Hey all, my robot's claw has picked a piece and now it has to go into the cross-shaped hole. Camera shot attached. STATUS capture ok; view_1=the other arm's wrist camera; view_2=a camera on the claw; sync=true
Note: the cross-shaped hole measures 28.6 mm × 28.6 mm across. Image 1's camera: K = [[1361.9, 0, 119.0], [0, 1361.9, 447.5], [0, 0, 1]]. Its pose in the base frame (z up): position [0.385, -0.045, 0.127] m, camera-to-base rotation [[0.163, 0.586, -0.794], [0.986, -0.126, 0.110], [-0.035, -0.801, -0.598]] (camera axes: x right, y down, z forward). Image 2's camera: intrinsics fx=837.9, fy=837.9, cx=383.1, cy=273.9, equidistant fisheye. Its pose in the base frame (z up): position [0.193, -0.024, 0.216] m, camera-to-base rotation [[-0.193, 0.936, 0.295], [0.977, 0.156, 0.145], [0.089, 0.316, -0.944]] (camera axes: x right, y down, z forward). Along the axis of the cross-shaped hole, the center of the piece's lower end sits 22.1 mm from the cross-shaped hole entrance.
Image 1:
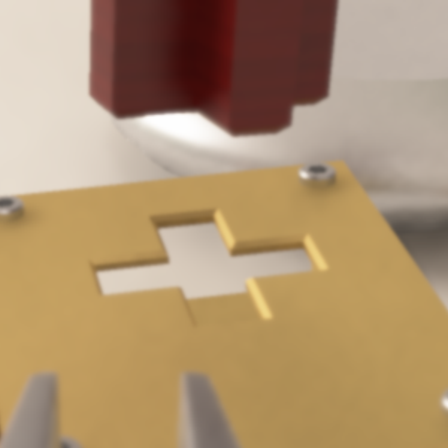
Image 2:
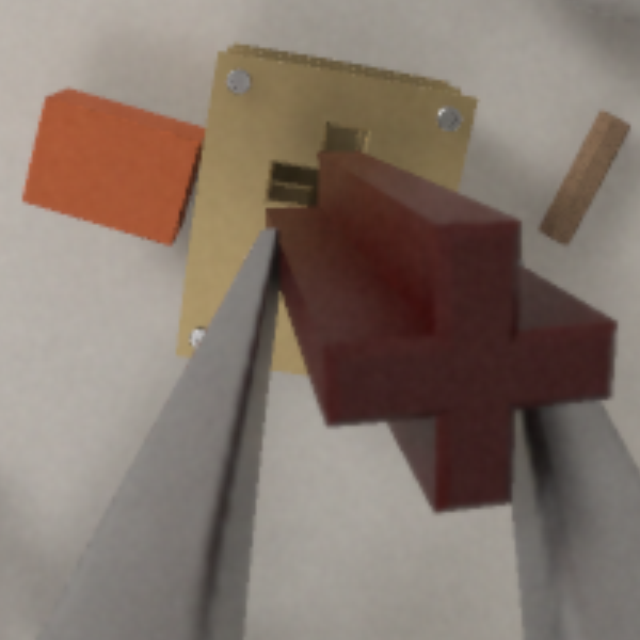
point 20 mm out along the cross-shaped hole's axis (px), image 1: (207, 118)
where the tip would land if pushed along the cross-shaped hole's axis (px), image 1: (208, 267)
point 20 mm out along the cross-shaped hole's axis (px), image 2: (339, 216)
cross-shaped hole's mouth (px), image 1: (206, 263)
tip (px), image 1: (209, 106)
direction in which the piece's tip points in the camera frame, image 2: [-0.19, -0.21, 0.96]
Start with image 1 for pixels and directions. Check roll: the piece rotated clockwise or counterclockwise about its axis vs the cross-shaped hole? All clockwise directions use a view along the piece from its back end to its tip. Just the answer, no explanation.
counterclockwise
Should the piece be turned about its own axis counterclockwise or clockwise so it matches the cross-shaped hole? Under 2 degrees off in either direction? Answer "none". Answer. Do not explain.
clockwise
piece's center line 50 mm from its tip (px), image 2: (392, 282)
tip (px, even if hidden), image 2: (338, 224)
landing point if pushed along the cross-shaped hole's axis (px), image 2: (335, 197)
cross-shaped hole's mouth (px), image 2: (336, 193)
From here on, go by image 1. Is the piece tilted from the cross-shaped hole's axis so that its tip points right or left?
left
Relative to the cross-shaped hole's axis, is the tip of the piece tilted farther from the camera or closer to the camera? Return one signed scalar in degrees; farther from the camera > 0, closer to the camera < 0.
-7.9
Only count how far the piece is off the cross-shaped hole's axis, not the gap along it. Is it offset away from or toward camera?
Toward
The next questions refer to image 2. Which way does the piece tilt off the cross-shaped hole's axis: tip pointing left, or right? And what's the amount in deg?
left, 6.1 degrees
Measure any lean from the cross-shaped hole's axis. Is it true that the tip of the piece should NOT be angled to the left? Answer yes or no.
yes
